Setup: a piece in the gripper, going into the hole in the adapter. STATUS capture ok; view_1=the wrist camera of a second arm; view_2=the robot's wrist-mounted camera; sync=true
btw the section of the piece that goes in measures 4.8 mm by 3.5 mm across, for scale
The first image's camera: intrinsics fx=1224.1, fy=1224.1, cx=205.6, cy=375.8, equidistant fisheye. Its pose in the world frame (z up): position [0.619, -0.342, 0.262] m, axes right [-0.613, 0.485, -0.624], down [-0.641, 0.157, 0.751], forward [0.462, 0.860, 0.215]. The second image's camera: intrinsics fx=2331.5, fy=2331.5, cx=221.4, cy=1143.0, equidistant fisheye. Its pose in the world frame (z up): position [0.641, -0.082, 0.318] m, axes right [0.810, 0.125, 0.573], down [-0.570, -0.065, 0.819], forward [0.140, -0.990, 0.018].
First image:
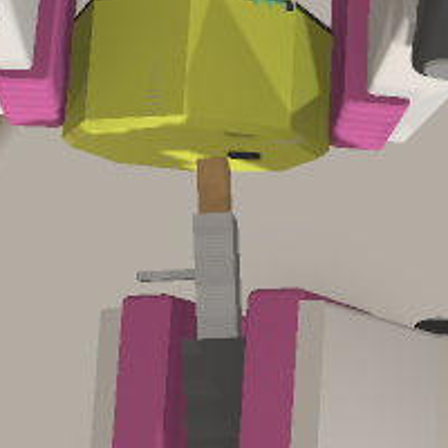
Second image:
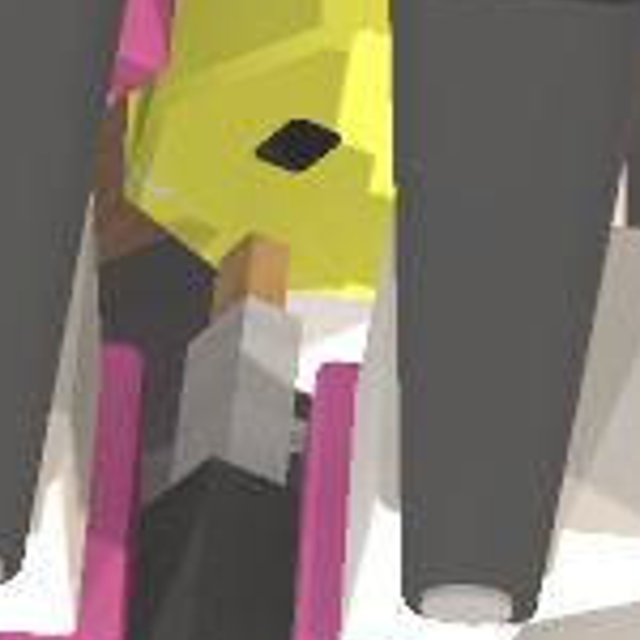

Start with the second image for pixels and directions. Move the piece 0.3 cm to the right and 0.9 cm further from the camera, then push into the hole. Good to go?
Not yet. That move goes the wrong way. Tilt the piece's tail end 5 degrees to the right and 3 degrees further from the camera, pivoting on its tip. Roll it 3 degrees clockwise, as seen from its tail end. Move the piece 0.3 cm to the right and 0.9 cm nearer to the camera. Then guide it straight in.

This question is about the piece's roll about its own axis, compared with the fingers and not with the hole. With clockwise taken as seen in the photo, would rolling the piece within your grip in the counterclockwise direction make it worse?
No

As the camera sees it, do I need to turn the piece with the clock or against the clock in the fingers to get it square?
against
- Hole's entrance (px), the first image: (244, 155)
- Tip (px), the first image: (213, 160)
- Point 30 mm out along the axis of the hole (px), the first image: (229, 402)
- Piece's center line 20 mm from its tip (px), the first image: (220, 335)
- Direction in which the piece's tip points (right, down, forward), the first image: [-0.04, -1.00, 0.01]
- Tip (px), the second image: (255, 254)
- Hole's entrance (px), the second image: (297, 145)
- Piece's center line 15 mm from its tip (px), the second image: (232, 436)
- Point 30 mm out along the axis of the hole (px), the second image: (294, 552)
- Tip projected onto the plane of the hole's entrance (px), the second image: (255, 224)
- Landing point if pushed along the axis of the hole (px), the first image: (214, 139)
